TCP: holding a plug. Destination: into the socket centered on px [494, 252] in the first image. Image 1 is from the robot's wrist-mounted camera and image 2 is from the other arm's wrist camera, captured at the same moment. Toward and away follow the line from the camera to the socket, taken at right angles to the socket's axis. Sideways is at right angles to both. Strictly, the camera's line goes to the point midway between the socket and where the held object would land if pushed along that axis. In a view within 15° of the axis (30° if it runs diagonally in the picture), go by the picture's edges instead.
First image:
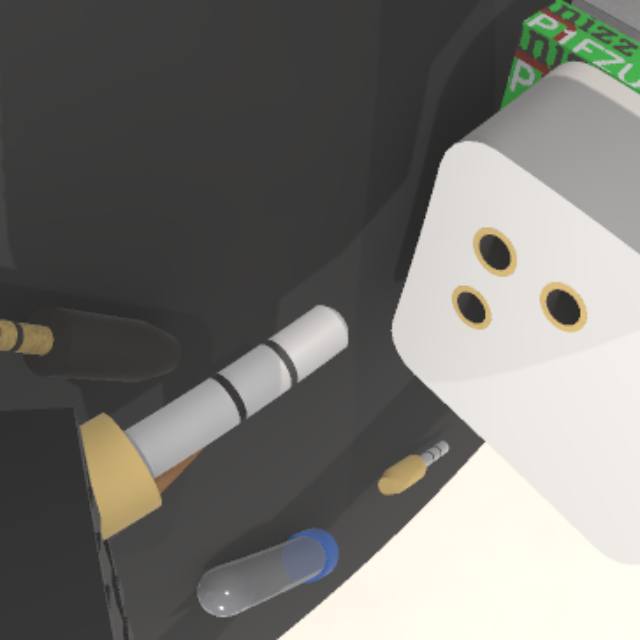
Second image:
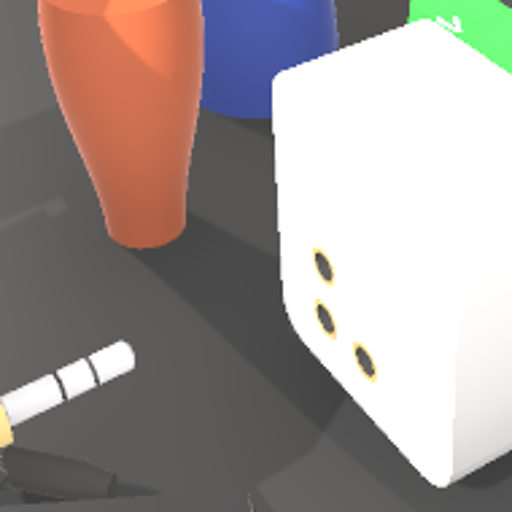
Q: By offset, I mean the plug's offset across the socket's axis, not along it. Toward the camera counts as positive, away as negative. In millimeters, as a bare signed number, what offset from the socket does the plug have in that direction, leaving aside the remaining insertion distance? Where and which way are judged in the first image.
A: 14.3
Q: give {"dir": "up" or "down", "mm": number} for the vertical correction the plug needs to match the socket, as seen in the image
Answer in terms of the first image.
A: {"dir": "down", "mm": 6.4}
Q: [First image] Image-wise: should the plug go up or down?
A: Down
